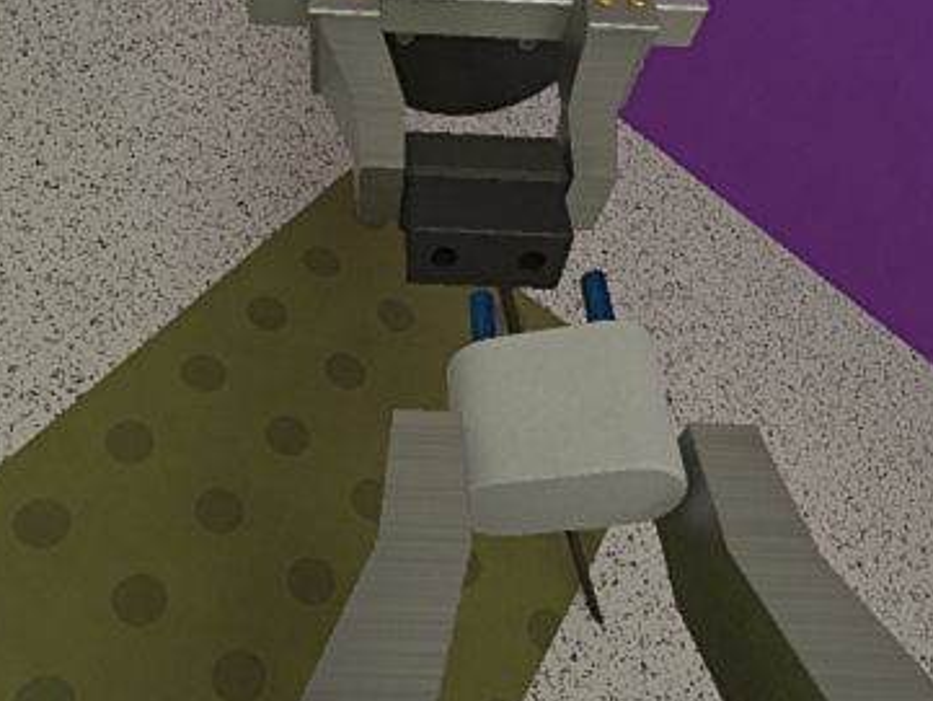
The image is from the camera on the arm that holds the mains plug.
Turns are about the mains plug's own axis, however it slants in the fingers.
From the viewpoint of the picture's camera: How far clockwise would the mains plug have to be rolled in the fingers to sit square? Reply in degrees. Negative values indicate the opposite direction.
18
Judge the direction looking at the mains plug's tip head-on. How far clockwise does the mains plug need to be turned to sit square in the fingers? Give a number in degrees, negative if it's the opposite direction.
-18
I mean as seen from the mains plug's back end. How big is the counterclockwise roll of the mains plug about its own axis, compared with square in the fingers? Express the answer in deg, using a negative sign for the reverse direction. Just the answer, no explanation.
18
